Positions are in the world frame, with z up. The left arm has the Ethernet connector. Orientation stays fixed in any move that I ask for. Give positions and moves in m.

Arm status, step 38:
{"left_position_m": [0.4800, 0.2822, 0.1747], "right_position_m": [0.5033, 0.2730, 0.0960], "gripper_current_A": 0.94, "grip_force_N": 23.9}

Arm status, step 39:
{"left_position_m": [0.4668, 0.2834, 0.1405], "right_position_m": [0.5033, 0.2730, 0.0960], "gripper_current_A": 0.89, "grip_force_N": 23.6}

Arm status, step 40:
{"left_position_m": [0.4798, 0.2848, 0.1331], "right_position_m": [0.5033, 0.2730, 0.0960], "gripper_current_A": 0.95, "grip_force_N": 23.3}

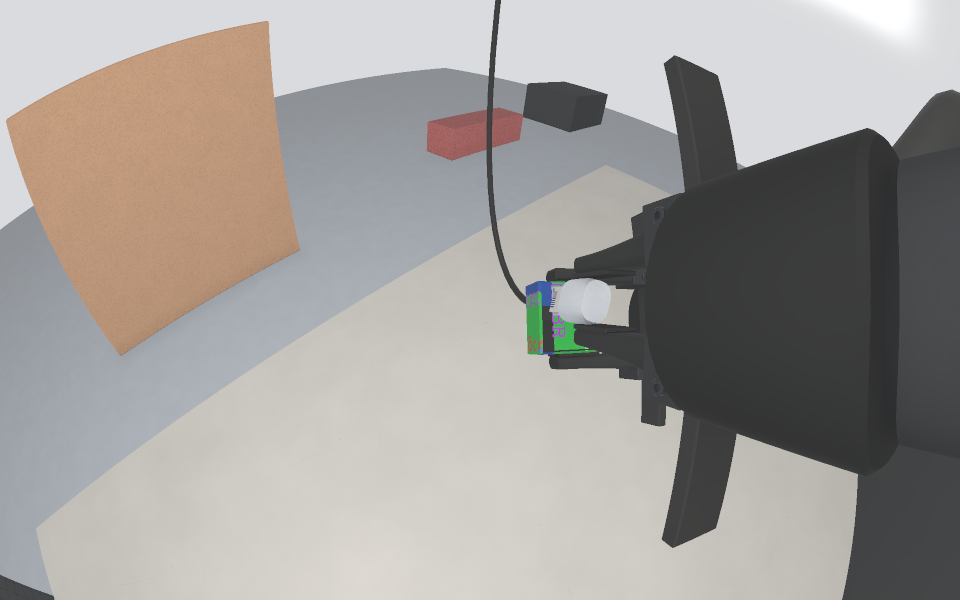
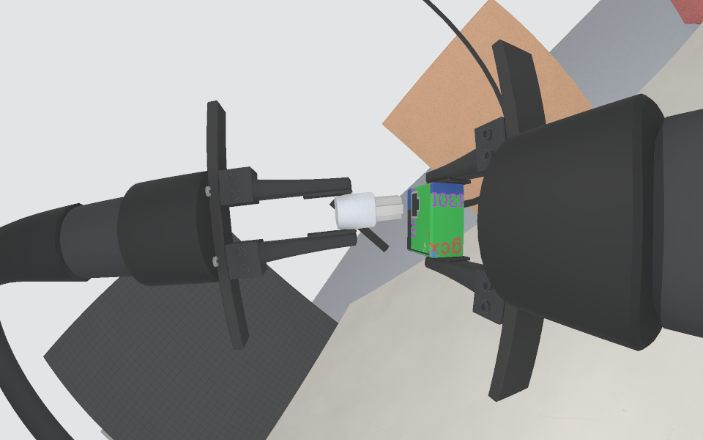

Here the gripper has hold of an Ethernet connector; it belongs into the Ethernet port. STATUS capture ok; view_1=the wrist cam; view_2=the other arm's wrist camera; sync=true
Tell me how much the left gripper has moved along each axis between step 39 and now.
[0.0130, 0.0014, -0.0074]
